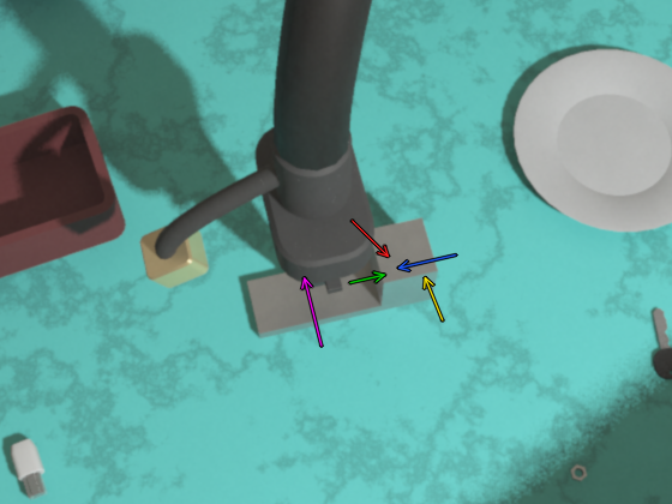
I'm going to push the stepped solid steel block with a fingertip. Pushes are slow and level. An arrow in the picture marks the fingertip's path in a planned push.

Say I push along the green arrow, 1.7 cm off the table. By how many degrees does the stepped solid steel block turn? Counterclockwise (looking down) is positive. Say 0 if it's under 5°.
0
